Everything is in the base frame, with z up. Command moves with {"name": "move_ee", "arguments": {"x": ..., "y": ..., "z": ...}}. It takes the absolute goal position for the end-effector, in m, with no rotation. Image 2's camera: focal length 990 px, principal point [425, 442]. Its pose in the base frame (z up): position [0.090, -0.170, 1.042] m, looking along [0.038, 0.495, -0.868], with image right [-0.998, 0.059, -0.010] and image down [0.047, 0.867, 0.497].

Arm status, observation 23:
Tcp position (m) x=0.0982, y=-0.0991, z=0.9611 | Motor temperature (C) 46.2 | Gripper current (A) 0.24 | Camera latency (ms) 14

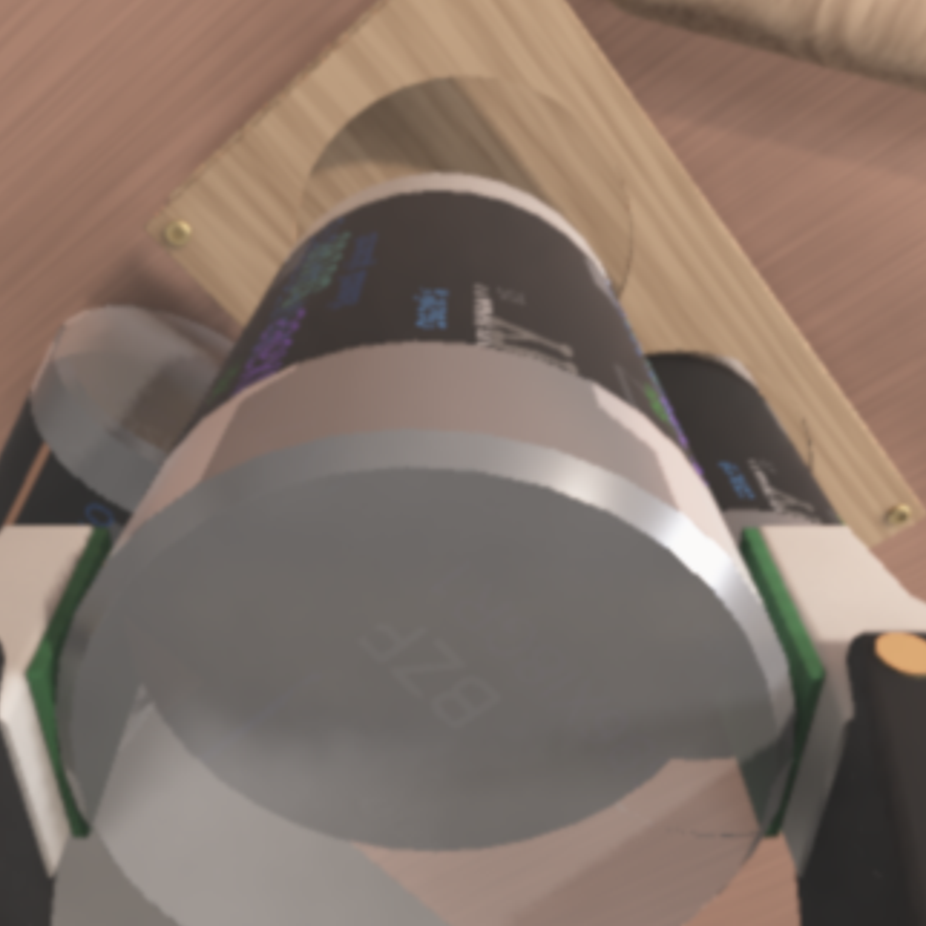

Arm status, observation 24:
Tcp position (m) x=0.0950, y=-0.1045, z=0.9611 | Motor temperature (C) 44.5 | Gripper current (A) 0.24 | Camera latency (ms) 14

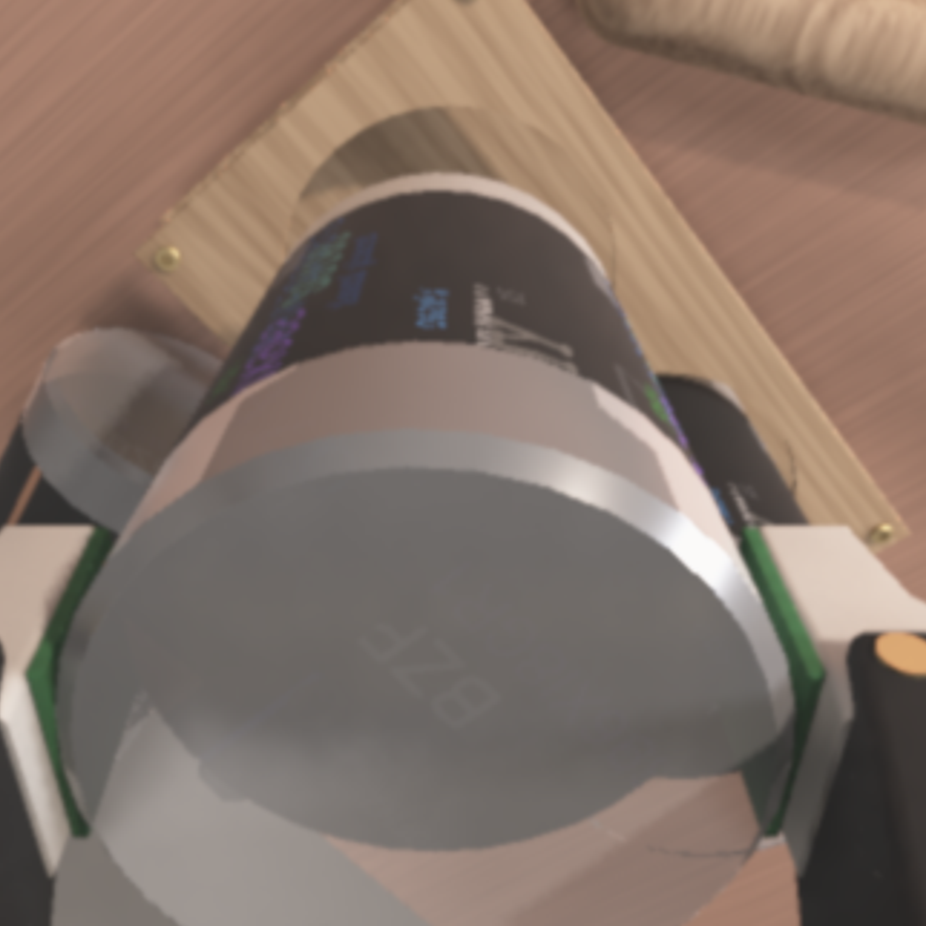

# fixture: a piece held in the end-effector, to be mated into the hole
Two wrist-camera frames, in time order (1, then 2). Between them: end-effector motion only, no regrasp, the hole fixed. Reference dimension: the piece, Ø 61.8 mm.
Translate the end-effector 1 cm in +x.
{"name": "move_ee", "arguments": {"x": 0.1050, "y": -0.1045, "z": 0.9611}}
